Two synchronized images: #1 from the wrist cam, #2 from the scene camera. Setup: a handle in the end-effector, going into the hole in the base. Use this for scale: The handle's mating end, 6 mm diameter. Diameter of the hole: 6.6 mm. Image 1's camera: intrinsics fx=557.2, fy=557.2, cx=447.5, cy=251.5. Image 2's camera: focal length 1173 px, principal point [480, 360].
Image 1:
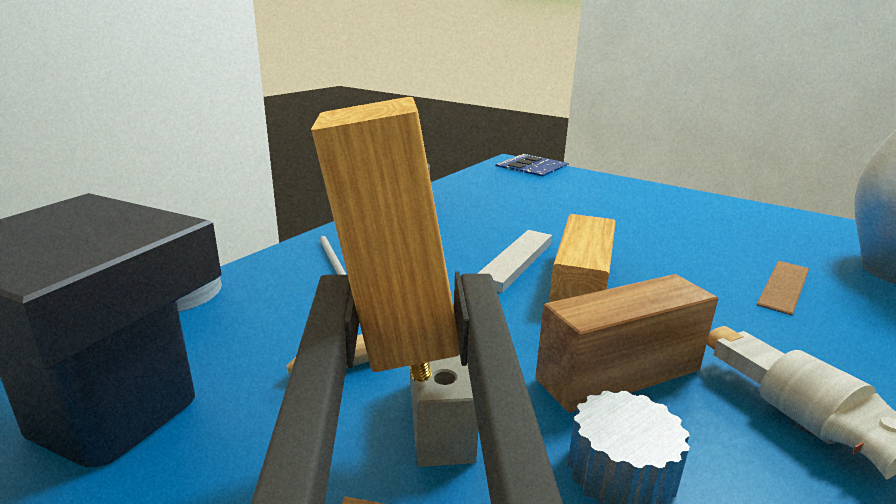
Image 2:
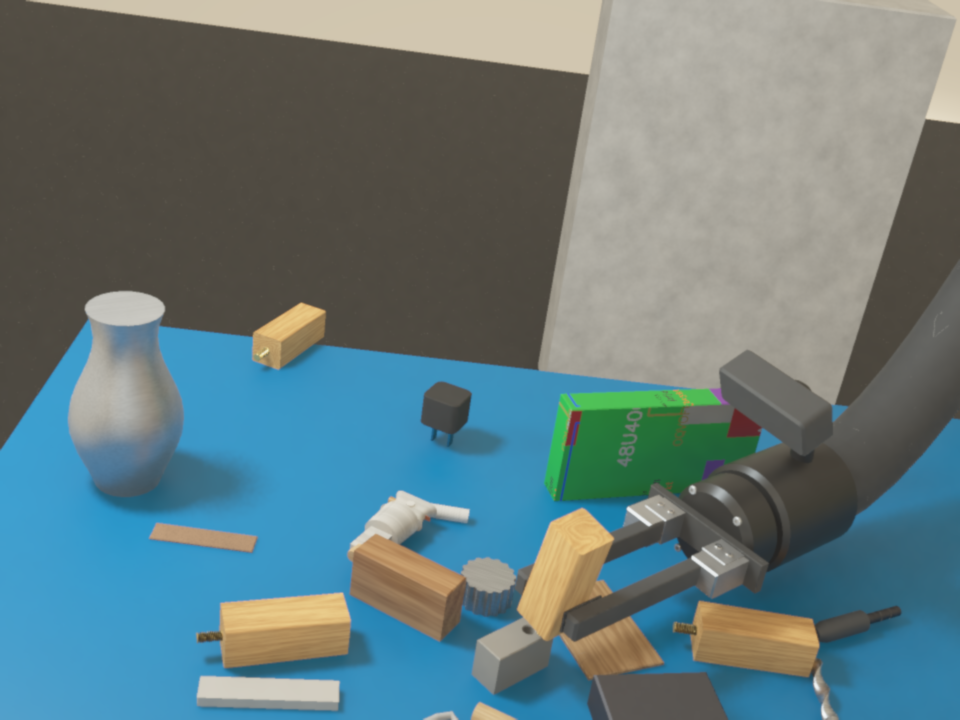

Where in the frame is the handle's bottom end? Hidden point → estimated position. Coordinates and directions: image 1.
[422, 376]
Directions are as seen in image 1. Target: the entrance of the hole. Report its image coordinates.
[444, 376]
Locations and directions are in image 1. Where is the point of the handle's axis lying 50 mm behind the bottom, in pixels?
[388, 219]
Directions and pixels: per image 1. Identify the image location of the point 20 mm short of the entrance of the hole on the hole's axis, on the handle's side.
[446, 319]
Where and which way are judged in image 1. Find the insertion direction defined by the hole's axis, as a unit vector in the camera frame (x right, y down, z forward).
[-0.03, 0.91, 0.41]
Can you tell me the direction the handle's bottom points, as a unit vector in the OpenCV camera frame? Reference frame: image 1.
[0.15, 0.90, 0.41]
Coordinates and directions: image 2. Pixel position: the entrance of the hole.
[528, 629]
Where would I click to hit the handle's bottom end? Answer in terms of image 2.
[541, 632]
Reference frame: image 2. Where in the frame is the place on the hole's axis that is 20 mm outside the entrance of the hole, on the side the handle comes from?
[534, 600]
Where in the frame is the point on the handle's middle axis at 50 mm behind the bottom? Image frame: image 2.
[566, 569]
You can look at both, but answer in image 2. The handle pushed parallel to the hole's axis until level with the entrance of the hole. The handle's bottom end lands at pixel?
[540, 635]
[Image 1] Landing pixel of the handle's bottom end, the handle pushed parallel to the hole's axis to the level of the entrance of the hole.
[422, 382]
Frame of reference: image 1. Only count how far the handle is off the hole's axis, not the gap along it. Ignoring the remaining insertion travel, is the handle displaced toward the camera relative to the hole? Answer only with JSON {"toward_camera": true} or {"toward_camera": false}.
{"toward_camera": true}
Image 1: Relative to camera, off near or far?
Near
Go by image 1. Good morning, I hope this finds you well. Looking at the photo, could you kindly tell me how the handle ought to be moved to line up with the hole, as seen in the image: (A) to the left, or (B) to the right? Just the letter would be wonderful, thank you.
B
